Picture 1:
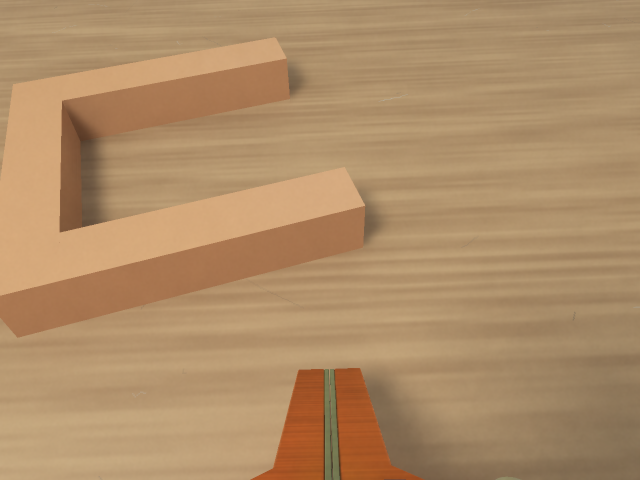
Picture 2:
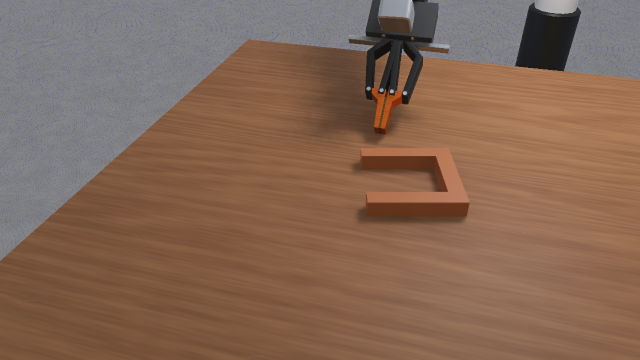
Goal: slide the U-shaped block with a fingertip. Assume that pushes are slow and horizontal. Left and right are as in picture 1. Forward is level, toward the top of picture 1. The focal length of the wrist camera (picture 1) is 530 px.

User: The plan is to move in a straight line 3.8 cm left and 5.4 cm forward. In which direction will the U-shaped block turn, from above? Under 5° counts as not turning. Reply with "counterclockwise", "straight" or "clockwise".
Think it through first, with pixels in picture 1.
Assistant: The push goes from (330, 411) to (188, 222).
In picture 1, it goes mostly up.
The center of mass is at (140, 164). Projected to the push's height, it's at (138, 160).
The push's line passes through the center of mass.
Pushing up, through the center of mass, slides it with almost no turn.
Answer: straight

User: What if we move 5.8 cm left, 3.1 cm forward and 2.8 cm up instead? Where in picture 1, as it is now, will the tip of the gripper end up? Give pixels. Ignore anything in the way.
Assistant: (44, 212)
